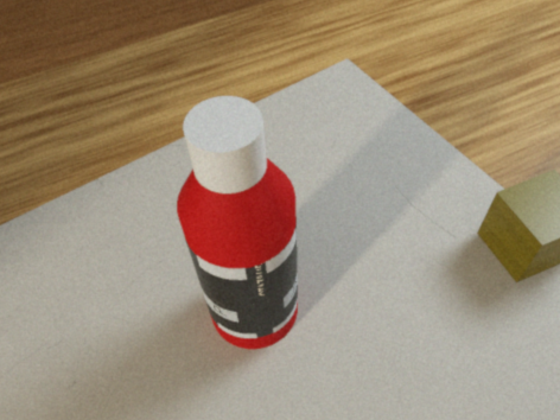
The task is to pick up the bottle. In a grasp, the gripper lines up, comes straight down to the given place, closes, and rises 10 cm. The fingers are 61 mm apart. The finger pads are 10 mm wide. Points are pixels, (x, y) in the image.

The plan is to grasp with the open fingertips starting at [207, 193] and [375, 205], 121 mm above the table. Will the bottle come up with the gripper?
No
